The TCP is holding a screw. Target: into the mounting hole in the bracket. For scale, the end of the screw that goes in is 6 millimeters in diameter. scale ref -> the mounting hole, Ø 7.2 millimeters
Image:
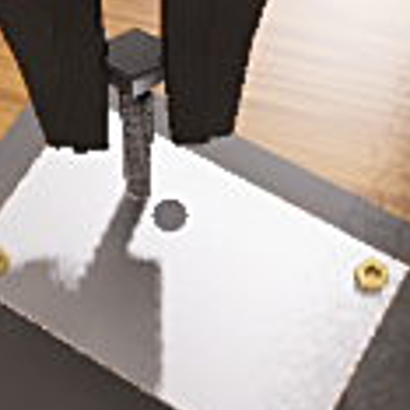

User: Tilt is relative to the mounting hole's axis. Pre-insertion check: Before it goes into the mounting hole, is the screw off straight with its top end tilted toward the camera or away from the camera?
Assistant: Its top end is tilted 5.5° away from the camera.
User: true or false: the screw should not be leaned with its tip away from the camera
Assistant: false
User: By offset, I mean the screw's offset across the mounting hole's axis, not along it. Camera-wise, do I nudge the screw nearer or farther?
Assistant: nearer
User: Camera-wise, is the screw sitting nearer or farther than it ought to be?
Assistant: farther
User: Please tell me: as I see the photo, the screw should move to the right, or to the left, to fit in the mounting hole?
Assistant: To the right
